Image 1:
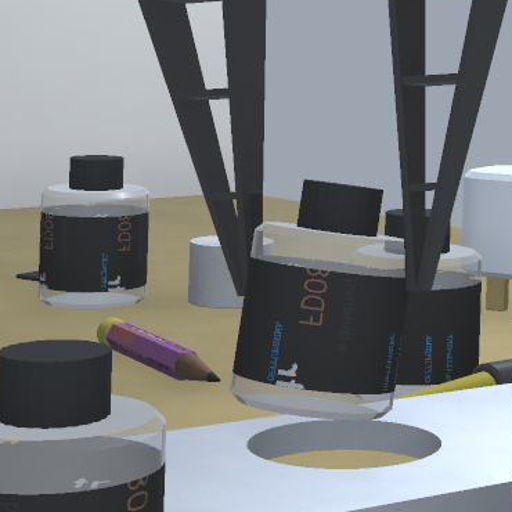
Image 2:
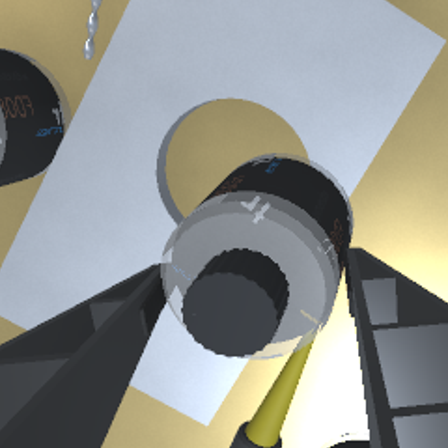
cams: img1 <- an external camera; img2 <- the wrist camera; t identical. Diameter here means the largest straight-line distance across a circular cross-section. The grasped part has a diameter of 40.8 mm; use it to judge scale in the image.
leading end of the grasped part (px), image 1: (310, 406)
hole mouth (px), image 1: (345, 442)
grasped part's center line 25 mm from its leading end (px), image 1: (325, 307)
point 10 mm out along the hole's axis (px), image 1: (346, 401)
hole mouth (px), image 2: (234, 177)
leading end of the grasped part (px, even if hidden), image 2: (285, 217)
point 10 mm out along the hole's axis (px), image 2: (225, 183)
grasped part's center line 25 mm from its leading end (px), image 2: (265, 253)
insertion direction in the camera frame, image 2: [0.01, -0.24, 0.97]
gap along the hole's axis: 4.7 mm
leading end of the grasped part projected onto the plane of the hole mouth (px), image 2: (288, 214)
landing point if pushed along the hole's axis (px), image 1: (309, 425)
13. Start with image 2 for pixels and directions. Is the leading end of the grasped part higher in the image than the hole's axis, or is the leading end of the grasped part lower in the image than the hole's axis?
lower
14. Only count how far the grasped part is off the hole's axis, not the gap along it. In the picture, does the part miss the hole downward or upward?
It misses downward in the picture.
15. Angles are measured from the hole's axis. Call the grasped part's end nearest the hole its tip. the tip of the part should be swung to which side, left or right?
left
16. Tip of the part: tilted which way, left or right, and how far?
3° to the right
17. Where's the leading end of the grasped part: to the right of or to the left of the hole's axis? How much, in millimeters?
right, 15.9 mm
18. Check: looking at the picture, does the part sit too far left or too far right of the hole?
Too far right
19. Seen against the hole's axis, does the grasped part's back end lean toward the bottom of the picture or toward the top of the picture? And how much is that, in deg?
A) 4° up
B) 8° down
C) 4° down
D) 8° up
B
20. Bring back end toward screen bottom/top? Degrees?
Toward screen top, 8°
